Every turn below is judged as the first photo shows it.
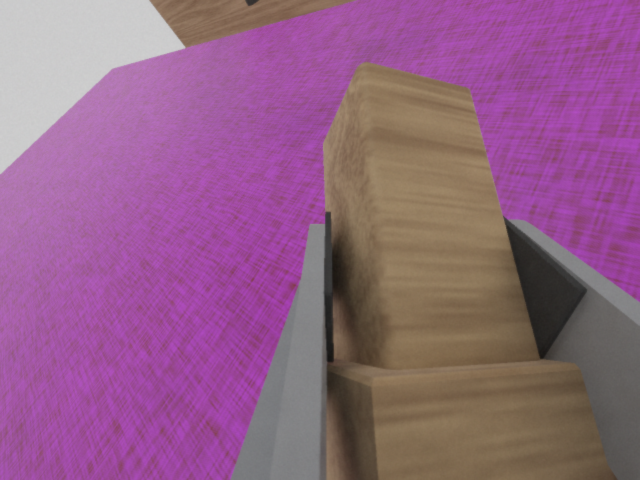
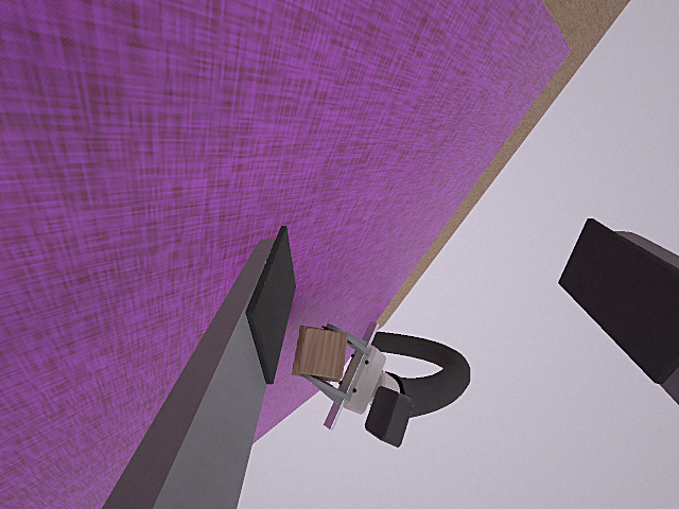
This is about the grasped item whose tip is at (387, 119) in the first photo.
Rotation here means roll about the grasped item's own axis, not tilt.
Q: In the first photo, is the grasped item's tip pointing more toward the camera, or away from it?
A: away
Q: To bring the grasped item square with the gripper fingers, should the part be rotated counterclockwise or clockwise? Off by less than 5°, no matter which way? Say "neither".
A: counterclockwise
